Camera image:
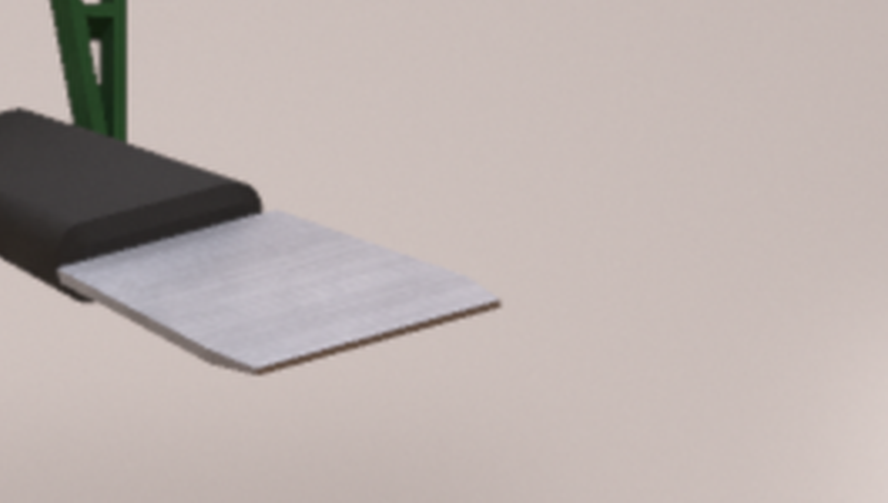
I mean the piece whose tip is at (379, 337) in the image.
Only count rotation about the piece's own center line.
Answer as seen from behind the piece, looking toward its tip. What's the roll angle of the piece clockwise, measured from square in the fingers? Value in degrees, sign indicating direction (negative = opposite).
14
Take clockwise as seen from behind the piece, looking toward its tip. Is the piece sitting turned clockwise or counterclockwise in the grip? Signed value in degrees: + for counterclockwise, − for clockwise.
-14
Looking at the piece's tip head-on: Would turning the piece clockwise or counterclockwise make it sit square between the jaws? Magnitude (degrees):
14° clockwise
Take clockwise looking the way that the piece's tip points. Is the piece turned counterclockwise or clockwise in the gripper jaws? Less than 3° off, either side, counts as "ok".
Clockwise
